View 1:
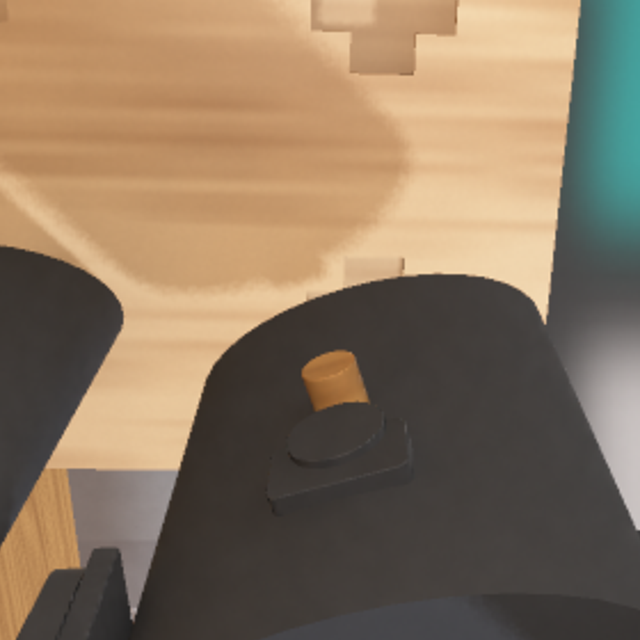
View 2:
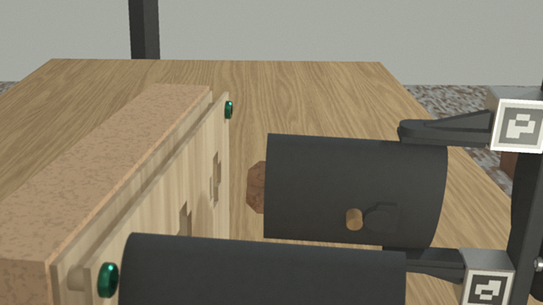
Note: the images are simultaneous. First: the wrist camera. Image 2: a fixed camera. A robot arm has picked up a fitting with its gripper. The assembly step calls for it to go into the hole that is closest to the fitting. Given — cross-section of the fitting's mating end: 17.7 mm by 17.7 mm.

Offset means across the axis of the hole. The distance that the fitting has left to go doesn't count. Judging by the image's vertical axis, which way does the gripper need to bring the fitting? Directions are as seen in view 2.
Up

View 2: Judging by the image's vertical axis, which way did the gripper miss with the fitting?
Down

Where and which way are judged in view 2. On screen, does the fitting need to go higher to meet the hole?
Yes

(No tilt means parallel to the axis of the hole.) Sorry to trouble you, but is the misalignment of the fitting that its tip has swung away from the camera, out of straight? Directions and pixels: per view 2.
No

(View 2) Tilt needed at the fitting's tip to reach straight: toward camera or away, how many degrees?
Away, 5°

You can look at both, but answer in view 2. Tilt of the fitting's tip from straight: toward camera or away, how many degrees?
Toward, 5°

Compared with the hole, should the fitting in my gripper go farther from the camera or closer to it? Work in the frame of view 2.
It should go farther from the camera.
